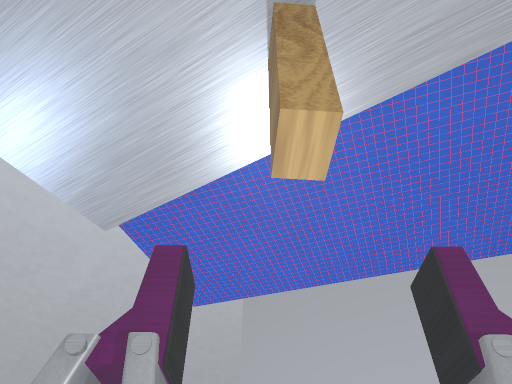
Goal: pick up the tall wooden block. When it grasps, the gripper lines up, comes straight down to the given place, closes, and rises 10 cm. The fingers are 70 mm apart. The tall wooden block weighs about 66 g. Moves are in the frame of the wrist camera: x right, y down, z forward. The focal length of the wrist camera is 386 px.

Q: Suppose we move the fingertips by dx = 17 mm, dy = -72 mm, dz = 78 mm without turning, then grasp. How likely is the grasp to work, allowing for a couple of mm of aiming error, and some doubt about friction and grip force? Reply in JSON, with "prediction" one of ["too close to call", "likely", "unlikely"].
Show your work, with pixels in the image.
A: Open fingertips: (250, 95) and (388, 95)
Their height above the table: 73 mm
Way in: clear.
The fingers overlap it by 42 mm from their tips.
Width at the pads: 28 mm
Once gripped, the pads press on it head-on.
Weight: about 66 g
Center of mass: (296, 80), 0 mm horizontally from the middle of where it's gripped
The pads can hold that.
Answer: {"prediction": "likely"}

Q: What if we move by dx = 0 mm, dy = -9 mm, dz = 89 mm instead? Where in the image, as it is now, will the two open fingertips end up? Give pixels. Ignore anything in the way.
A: (218, 218) and (349, 219)

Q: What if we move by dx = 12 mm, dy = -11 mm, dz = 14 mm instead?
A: (232, 227) and (436, 228)
